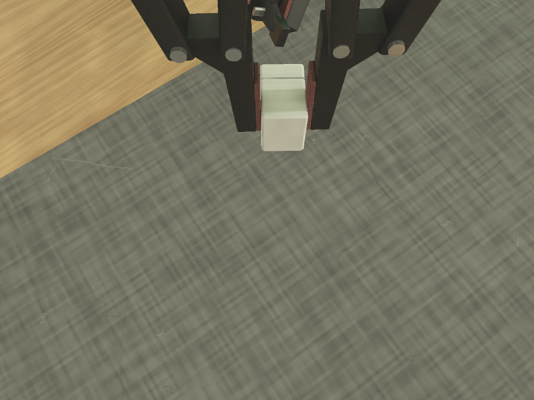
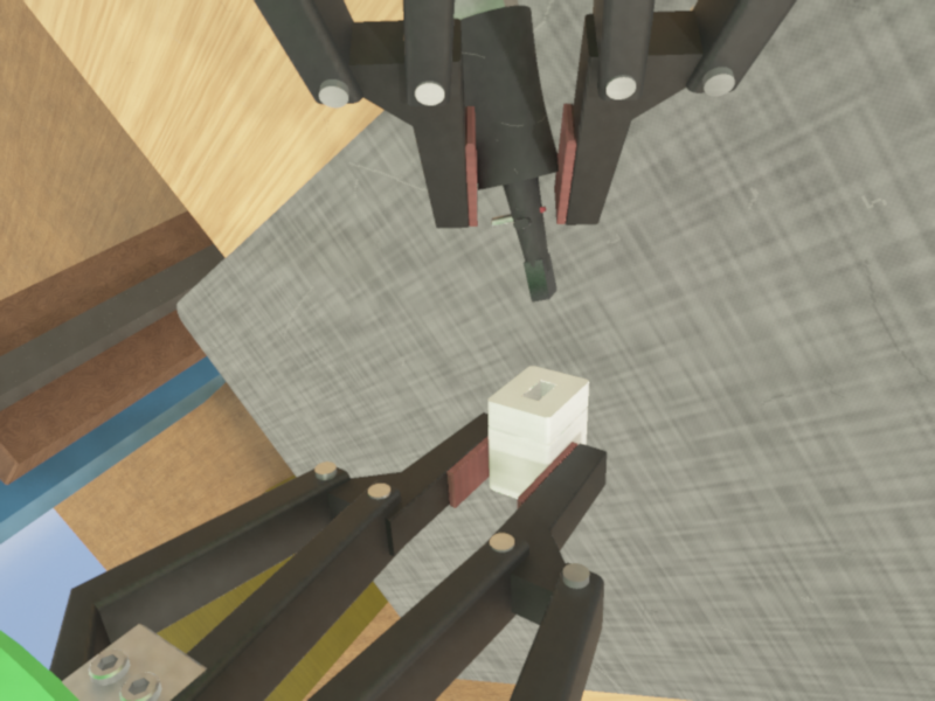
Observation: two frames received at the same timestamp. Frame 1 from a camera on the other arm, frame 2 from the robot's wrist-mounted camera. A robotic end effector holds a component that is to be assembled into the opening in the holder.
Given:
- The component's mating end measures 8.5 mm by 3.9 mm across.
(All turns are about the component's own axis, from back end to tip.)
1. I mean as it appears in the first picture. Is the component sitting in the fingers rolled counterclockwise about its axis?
Yes
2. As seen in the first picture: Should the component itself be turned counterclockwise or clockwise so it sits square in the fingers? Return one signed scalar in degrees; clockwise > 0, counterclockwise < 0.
16.1
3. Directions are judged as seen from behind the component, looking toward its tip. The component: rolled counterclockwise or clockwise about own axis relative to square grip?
Clockwise
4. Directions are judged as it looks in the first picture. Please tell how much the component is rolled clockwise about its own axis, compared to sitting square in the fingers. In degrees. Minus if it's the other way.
-16.1
